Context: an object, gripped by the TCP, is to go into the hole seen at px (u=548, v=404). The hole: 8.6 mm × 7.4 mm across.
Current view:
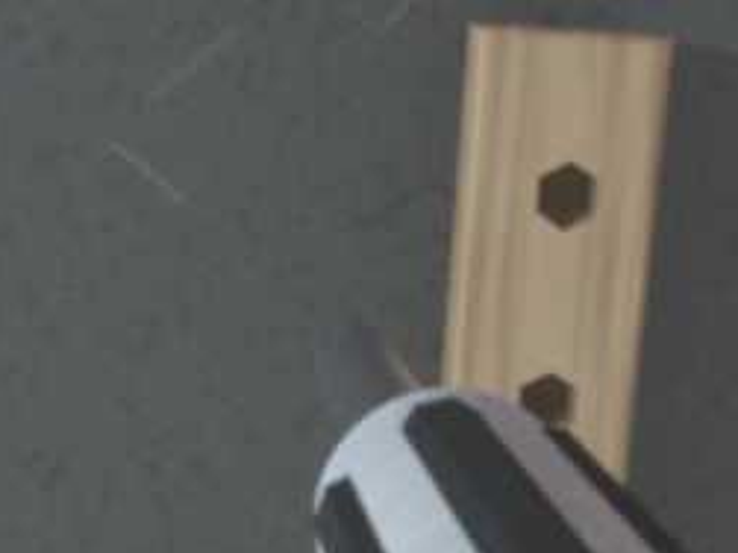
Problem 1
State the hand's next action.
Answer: Swing the object's tail end 7.2° left, pivoting on its tip. Twist it 7.9° clockwise, as seen from its tail end. Shift the object 24.9 mm right and 13.1 mm down in the image. Then slide it straight in.
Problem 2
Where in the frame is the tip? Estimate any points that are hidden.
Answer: (346, 351)
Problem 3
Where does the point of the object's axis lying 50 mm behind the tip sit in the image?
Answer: (422, 477)
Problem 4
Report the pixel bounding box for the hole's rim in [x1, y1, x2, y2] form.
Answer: [517, 373, 579, 436]
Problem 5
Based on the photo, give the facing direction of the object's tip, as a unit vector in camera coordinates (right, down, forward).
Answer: [-0.13, -0.29, 0.95]
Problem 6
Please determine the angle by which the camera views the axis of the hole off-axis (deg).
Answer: 14.7°
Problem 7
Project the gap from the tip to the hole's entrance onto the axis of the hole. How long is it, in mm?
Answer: Can't tell exactly from nearly end-on: probably 24 to 48 mm. A side view would help.
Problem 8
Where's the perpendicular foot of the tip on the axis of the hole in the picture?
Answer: (576, 470)
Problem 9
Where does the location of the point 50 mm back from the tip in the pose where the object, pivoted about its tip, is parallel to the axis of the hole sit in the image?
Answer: (344, 479)
